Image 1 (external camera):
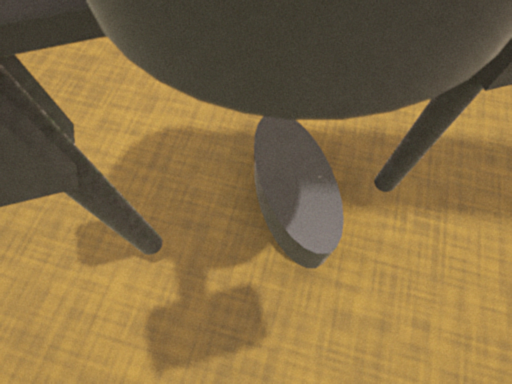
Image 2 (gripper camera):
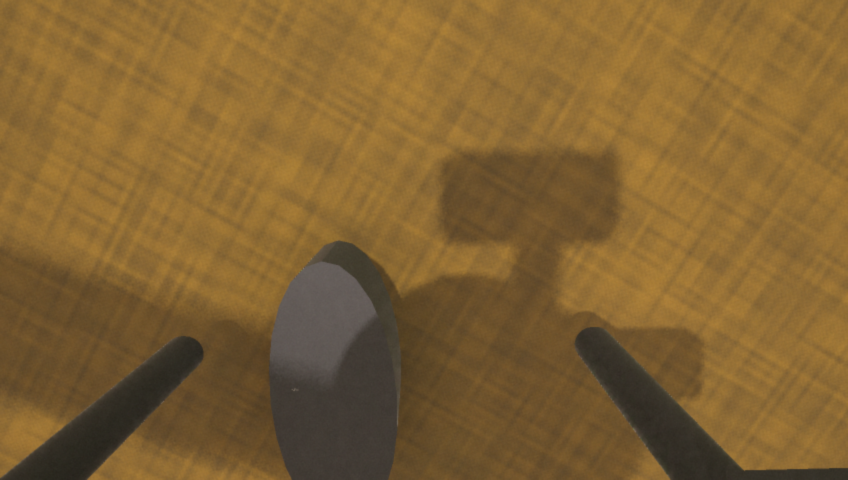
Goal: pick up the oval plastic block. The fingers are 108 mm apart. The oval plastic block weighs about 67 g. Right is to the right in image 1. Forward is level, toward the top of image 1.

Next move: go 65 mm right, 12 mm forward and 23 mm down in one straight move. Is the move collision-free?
No
